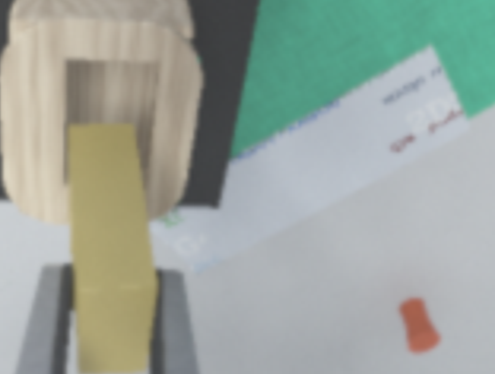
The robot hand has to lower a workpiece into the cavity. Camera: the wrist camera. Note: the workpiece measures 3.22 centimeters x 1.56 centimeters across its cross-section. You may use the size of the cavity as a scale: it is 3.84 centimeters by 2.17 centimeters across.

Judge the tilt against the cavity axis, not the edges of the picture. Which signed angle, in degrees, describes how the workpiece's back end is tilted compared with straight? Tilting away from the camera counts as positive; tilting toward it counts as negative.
+4°
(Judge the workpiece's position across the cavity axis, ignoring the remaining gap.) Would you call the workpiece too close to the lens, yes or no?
No
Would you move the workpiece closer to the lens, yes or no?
Yes
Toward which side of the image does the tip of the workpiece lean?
Left
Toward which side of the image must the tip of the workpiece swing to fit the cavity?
Right
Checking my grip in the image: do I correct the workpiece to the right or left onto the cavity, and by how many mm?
Right, 2.5 mm
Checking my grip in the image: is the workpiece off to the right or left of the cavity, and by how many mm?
Left, 2.5 mm
